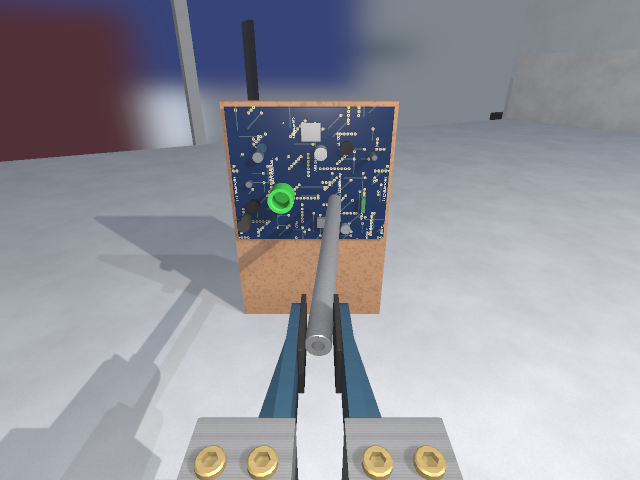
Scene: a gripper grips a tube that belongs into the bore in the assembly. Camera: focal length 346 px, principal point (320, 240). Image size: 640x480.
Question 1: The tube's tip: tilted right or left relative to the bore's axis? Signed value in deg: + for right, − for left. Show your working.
Tip at (334, 200)
50 mm back along its center line: (330, 239)
If it were straight, that would be at (339, 239)
The difference has a component of 8.8 px left
At about 2.32 px/mm, that's 8.8 / 2.32 = 3.8 mm
Its back end leans asin(3.8 / 50) = 4° that way, so its tip points right
Final answer: +4
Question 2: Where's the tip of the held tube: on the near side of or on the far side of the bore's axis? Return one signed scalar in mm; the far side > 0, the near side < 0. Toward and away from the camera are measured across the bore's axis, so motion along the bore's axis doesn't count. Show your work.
Tip at (334, 200), bore at (280, 201)
Gap along the axis ≈ 2.4 mm
Pushed straight in, it lands at (334, 199)
Its miss has a component of 7.9 px to the near side
Scale that way ≈ 1.67 px/mm
Offset = 7.9 / 1.67 = 4.7 mm
Final answer: -4.7
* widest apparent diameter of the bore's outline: 17 px
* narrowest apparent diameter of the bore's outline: 16 px
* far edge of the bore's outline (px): (279, 209)
